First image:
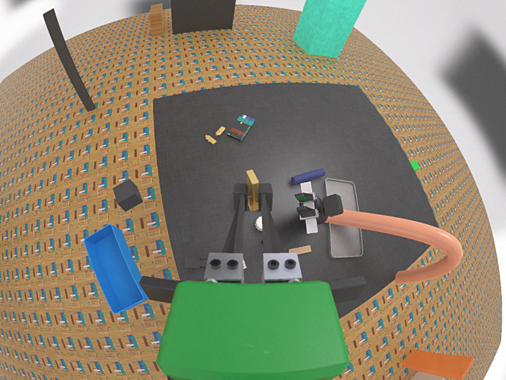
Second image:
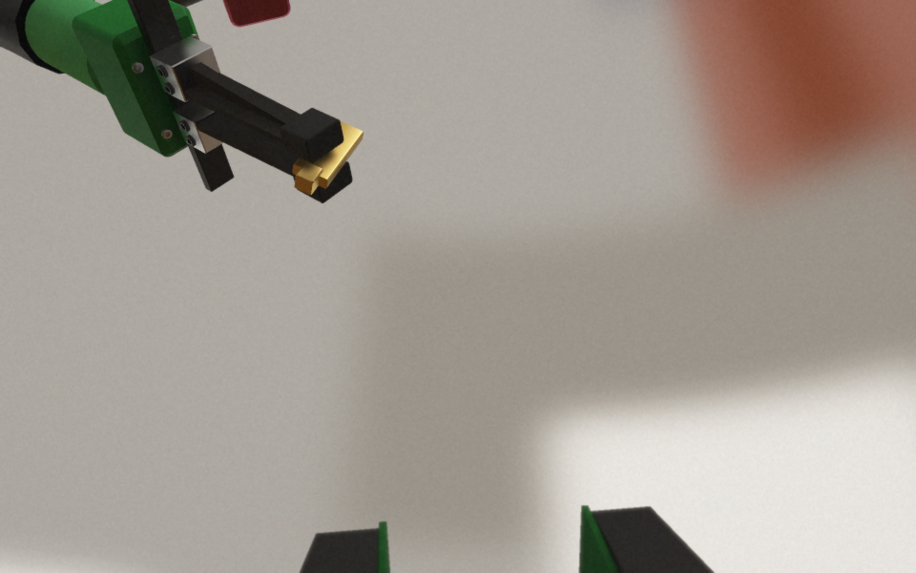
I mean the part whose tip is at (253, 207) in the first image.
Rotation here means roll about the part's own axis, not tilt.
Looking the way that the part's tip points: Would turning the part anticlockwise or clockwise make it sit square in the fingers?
clockwise
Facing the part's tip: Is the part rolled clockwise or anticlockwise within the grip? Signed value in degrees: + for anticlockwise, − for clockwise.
-20
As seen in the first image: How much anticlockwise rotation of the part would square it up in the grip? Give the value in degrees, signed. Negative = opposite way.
-20
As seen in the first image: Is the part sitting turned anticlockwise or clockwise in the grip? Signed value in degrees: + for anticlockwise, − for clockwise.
20
